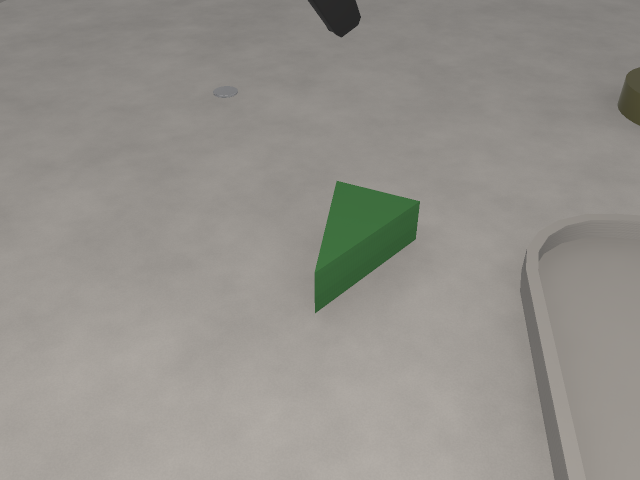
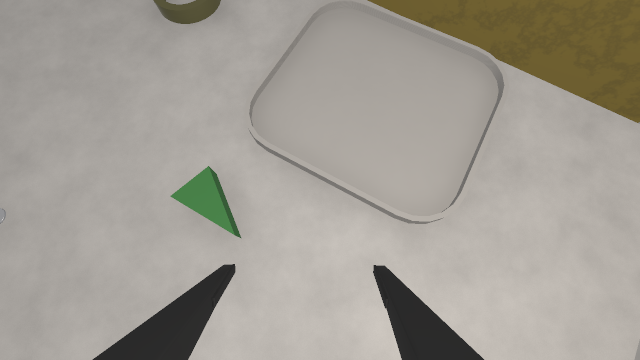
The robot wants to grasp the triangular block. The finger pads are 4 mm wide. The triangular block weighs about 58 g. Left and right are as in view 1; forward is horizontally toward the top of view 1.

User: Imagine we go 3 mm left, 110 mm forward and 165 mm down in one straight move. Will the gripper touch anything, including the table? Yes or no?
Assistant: No
